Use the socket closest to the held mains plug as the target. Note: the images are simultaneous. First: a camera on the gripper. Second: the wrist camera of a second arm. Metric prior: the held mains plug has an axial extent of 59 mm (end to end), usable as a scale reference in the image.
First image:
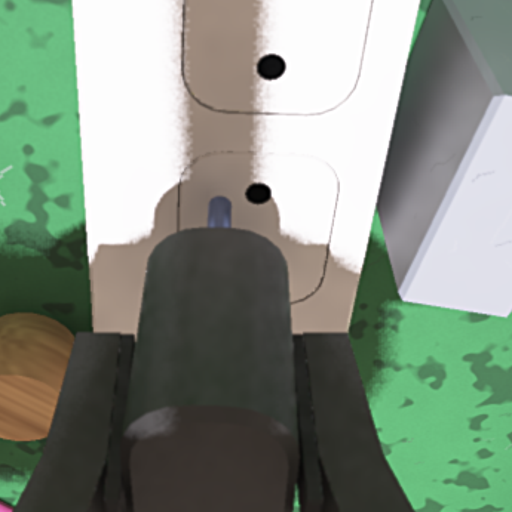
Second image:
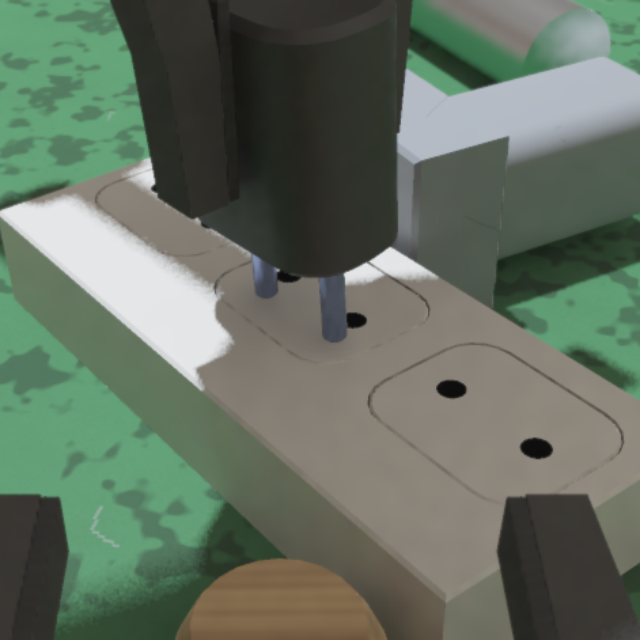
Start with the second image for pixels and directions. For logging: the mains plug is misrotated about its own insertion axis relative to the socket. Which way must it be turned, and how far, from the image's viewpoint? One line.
clockwise 2 degrees
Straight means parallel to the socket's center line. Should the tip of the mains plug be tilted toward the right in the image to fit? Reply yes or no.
no
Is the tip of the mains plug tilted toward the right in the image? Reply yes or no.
yes
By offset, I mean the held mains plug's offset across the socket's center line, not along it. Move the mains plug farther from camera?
Yes
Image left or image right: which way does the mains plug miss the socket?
Image left
